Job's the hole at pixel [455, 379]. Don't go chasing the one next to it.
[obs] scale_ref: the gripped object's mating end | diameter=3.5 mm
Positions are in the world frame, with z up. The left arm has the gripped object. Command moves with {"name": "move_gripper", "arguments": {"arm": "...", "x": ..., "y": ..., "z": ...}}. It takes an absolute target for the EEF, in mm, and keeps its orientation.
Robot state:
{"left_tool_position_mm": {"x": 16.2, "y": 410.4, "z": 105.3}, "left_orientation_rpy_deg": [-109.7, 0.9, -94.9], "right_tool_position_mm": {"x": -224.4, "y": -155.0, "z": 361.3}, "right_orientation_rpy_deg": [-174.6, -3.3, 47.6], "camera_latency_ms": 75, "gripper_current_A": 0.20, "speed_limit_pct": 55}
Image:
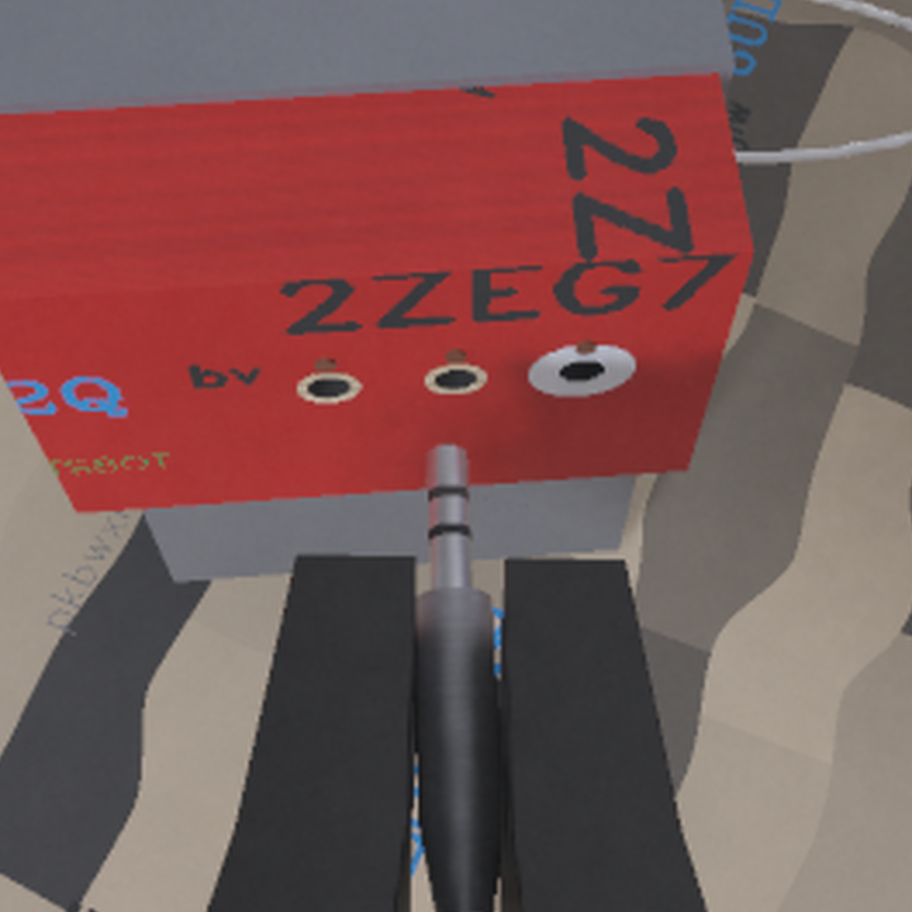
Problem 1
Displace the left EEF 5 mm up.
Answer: {"name": "move_gripper", "arguments": {"arm": "left", "x": 16.2, "y": 410.4, "z": 110.3}}
